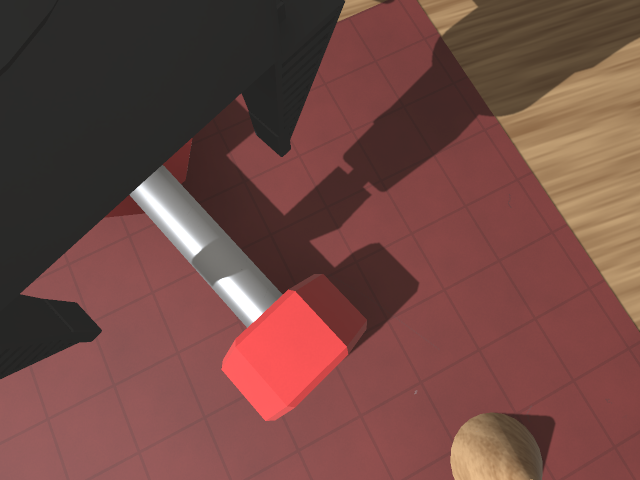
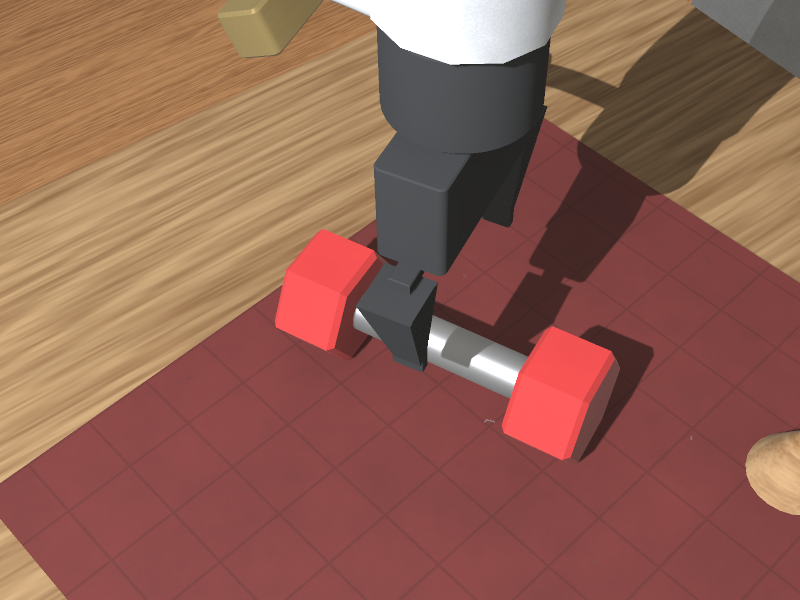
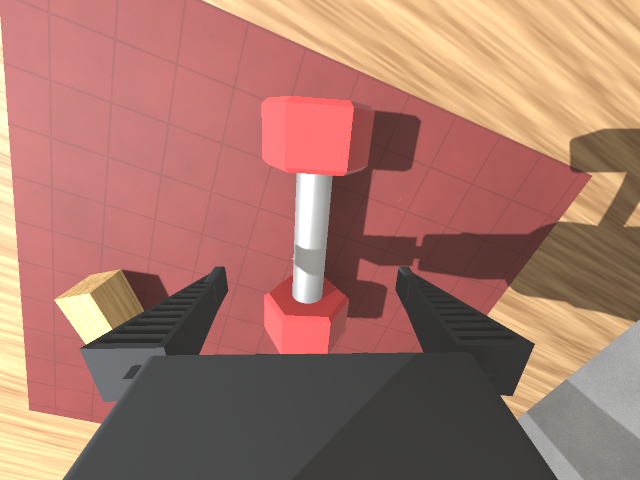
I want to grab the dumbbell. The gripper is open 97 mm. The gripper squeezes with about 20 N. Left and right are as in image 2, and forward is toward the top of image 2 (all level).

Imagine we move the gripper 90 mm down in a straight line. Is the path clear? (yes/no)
no
